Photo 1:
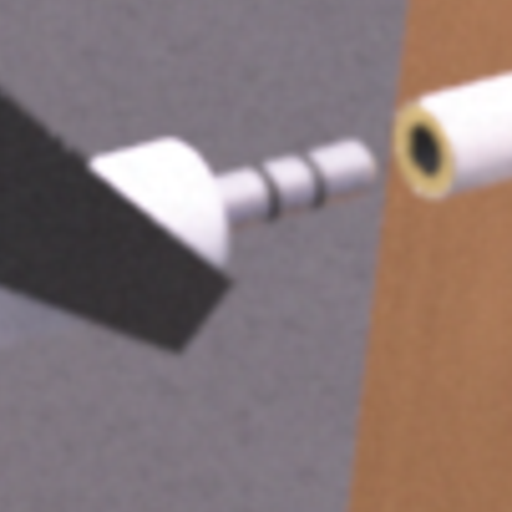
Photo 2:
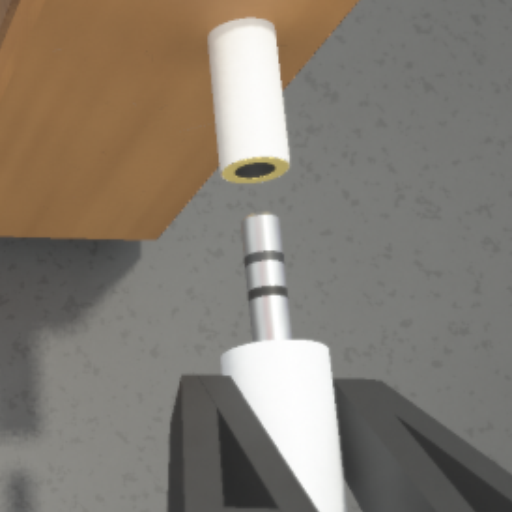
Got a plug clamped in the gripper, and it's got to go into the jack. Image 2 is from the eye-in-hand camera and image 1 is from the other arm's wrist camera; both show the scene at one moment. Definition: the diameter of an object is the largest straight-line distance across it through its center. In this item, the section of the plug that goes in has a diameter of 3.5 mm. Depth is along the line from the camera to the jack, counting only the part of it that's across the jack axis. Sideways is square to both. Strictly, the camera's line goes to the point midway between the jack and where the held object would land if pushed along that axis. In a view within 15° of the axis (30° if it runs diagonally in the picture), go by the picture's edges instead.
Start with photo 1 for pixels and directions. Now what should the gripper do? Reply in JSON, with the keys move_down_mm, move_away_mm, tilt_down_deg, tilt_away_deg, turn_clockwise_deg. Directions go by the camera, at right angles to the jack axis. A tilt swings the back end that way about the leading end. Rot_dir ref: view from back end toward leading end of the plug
{"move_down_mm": 0.0, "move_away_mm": 0.0, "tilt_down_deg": 0, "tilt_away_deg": 0, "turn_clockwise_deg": 0}
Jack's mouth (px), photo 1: (425, 150)
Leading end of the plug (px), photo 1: (363, 167)
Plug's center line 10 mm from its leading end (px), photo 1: (235, 202)
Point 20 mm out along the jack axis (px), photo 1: (168, 220)
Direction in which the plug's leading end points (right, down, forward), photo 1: [0.85, -0.19, 0.49]
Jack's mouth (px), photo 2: (254, 170)
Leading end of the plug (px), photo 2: (259, 216)
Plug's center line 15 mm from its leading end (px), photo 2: (275, 365)
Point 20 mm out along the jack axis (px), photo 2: (275, 365)
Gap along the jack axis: 4.9 mm
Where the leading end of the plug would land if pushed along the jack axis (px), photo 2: (254, 170)
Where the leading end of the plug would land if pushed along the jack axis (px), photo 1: (424, 150)
